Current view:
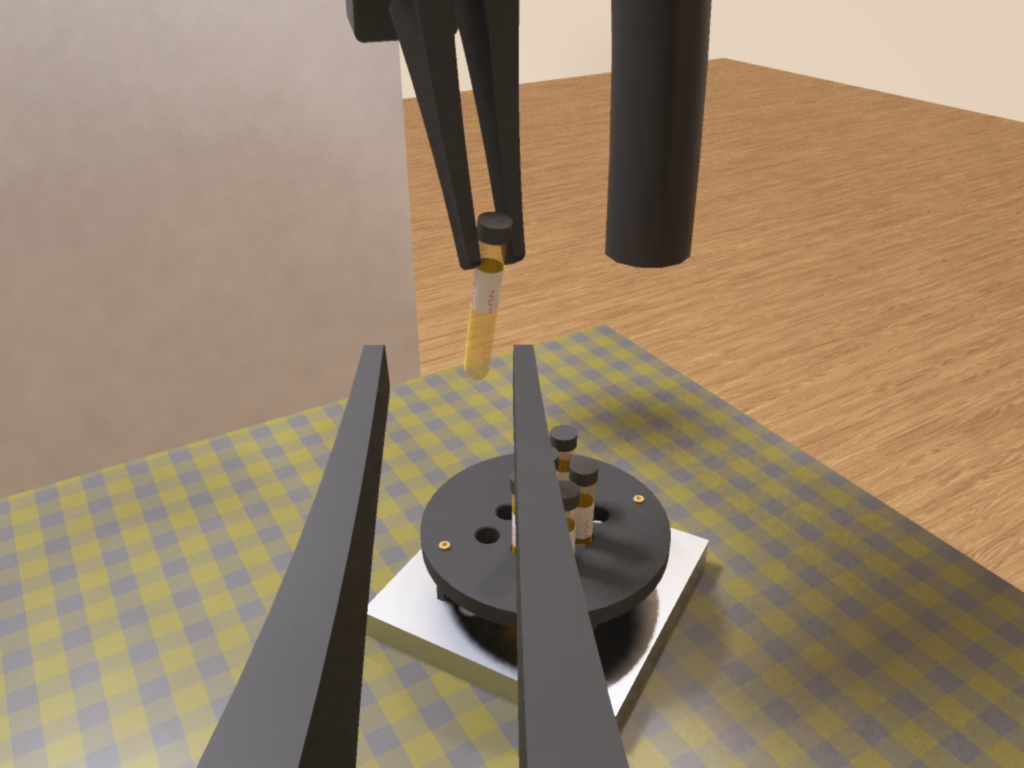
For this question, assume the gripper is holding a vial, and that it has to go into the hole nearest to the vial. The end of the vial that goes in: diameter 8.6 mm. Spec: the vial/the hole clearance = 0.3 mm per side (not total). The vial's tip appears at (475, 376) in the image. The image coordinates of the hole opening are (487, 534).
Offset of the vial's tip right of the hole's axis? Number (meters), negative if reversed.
-0.0030
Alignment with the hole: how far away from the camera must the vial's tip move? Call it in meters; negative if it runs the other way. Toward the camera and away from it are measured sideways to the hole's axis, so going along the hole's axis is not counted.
0.0007
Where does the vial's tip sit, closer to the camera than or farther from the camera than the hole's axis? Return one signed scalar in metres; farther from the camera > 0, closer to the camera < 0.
-0.0007
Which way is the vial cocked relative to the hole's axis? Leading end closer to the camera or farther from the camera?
Farther
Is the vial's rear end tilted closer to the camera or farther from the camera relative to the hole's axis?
Closer
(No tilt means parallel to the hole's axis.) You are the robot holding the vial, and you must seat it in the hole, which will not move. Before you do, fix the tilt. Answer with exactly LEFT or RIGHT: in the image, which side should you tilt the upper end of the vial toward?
LEFT
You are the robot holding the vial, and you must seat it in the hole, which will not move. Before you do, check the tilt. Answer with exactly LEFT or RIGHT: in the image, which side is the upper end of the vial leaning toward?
RIGHT
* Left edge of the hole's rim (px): (475, 535)
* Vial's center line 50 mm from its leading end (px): (491, 247)
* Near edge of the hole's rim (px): (488, 542)
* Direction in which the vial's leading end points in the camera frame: [-0.12, 0.77, 0.63]
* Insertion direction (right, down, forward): [0.00, 0.86, 0.51]
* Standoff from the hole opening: 0.0696 m
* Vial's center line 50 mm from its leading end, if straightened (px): (471, 235)
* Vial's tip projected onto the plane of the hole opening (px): (479, 536)
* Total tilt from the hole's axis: 11°
